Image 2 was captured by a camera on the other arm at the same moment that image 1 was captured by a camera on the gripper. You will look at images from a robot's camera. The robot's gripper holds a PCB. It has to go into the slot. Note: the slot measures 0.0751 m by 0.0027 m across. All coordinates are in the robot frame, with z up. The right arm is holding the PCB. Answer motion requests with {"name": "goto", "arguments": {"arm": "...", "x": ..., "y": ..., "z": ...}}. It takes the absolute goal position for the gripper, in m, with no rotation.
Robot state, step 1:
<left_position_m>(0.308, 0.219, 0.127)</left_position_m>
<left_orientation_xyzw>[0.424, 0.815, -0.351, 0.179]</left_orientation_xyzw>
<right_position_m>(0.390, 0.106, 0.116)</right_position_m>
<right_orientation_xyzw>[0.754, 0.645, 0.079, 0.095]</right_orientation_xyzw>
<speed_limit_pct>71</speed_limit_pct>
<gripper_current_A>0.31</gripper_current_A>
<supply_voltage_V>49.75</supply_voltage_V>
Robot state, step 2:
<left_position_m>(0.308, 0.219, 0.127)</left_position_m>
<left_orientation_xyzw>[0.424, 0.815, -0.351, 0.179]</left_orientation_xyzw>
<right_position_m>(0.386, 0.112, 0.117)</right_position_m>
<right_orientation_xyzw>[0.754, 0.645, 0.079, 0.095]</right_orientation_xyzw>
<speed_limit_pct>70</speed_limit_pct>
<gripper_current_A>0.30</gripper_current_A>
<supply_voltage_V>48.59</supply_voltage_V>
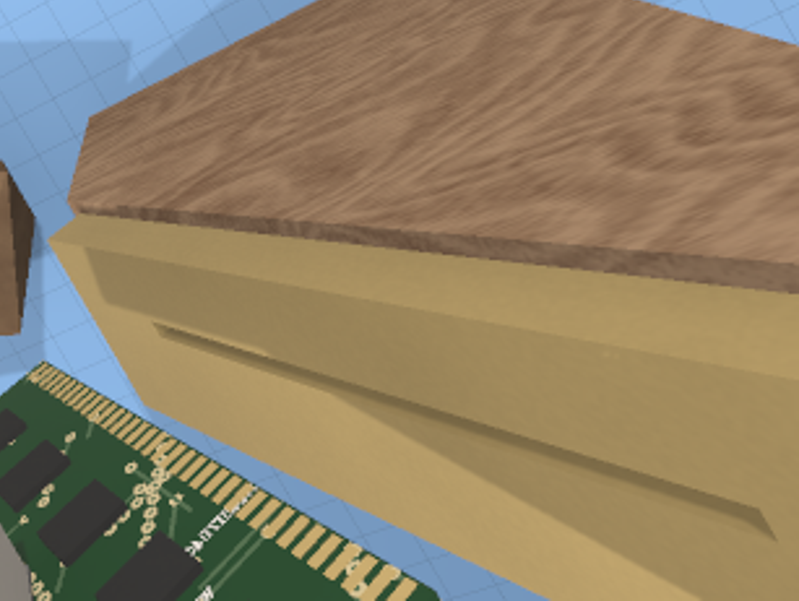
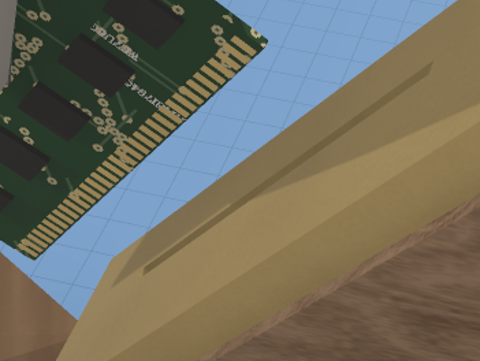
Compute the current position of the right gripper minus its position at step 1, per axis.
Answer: (-0.004, 0.006, 0.001)
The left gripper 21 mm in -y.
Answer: {"name": "goto", "arguments": {"arm": "left", "x": 0.308, "y": 0.198, "z": 0.127}}
